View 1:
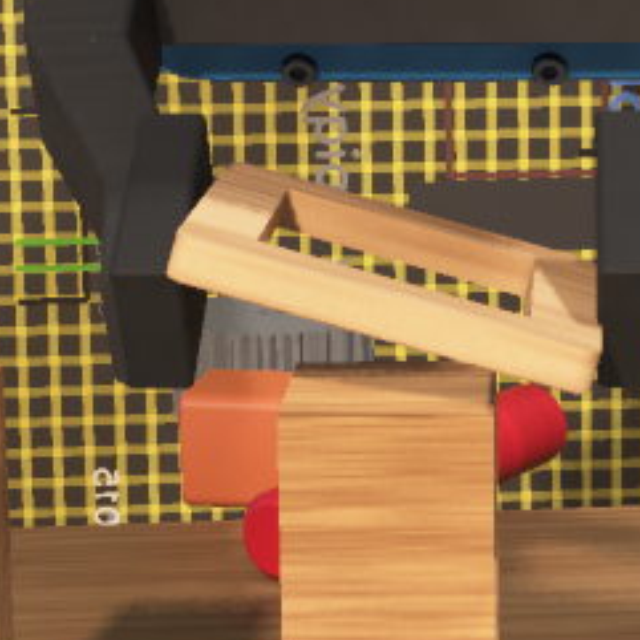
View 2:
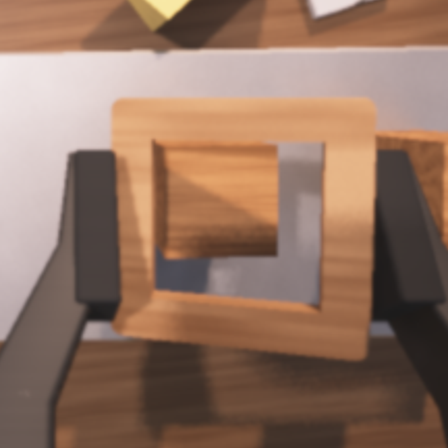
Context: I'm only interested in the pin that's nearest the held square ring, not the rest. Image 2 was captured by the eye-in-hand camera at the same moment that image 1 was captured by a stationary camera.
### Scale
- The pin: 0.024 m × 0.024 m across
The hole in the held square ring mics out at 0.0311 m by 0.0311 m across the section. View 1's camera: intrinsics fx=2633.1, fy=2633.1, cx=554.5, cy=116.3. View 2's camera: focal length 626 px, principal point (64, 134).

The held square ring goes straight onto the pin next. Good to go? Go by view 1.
Not yet. Swing the held square ring's back end 16° left, pivoting on its leading end. Then slide it straight on.
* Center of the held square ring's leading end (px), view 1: (392, 290)
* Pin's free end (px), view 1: (391, 388)
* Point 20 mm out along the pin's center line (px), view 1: (388, 218)
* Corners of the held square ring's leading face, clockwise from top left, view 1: (222, 196), (587, 300), (589, 399), (162, 278)
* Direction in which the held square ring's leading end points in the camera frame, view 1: [-0.28, 0.95, 0.15]
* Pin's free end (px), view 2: (221, 201)
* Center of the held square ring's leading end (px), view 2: (234, 218)
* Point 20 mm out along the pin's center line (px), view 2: (248, 219)
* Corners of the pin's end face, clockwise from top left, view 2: (164, 146), (278, 144), (277, 256), (165, 258)
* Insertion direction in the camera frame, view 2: [0.00, -0.05, 1.00]
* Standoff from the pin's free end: 11 mm
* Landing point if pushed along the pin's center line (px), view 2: (220, 209)
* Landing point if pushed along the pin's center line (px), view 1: (393, 384)
